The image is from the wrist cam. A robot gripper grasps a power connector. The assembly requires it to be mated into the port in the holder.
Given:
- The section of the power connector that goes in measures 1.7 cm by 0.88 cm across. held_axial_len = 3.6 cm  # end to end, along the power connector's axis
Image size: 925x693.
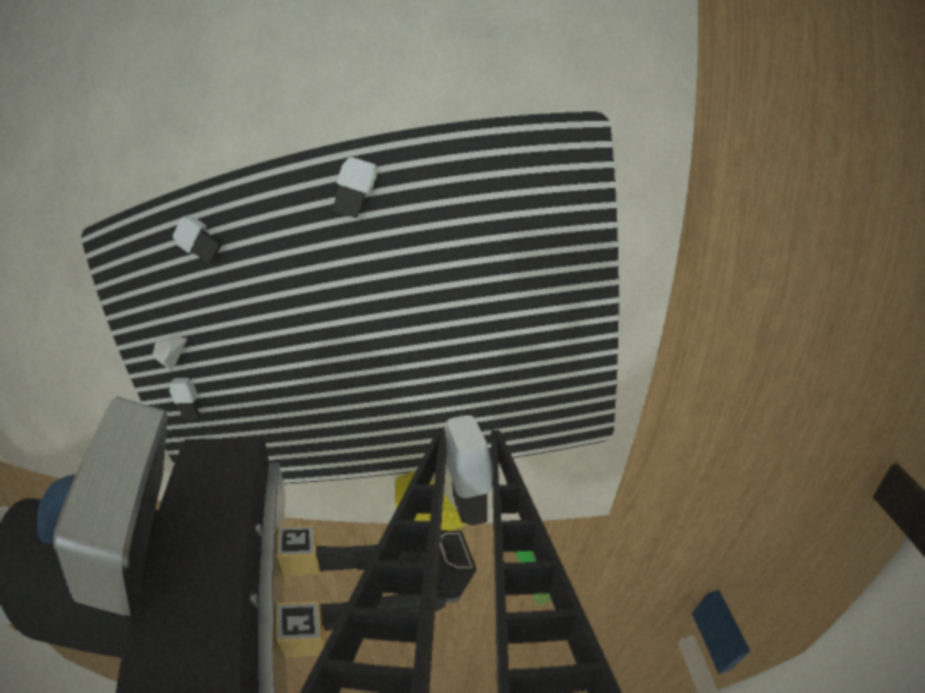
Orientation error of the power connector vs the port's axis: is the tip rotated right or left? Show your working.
Tip at [468, 508]
30 mm back along its center line: [466, 446]
If it were straight, that would be at [499, 444]
The difference has a component of 28.1 px left
At about 3.09 px/mm, that's 28.1 / 3.09 = 9.1 mm
Its tail end leans asin(9.1 / 30) = 18° that way, so its tip points right
Answer: Right
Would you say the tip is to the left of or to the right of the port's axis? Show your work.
Tip at [468, 508], port at [454, 550]
Gap along the axis ≈ 24.0 mm
Pushed straight in, it lands at [448, 550]
Its miss has a component of 5.3 px left
Scale that way ≈ 2.54 px/mm
Offset = 5.3 / 2.54 = 2.1 mm
Answer: Left
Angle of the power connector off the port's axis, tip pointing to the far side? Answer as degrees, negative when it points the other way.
13
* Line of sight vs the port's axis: 45°
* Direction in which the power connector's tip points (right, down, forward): [0.03, 0.89, 0.46]
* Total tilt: 22°
